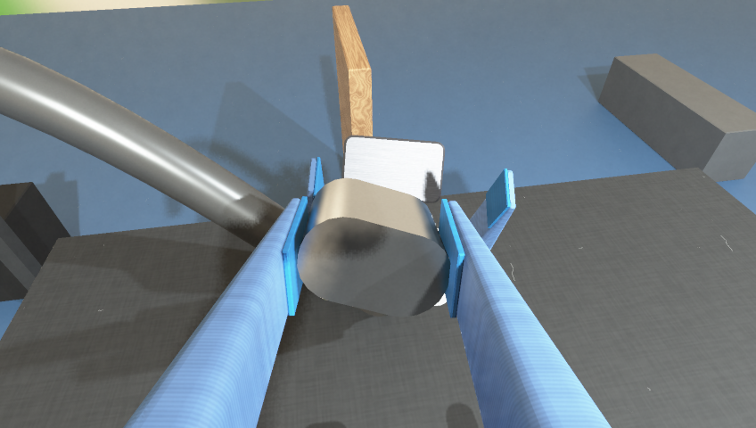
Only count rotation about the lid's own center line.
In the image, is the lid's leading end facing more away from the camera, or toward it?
away
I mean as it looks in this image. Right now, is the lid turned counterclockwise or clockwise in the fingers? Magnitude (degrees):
clockwise, 17°
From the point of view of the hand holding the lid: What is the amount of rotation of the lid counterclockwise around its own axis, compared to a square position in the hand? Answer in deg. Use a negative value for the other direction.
-17
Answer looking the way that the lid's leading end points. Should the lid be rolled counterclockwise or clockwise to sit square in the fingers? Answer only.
counterclockwise
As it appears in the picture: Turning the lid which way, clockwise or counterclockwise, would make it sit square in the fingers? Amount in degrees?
counterclockwise, 17°
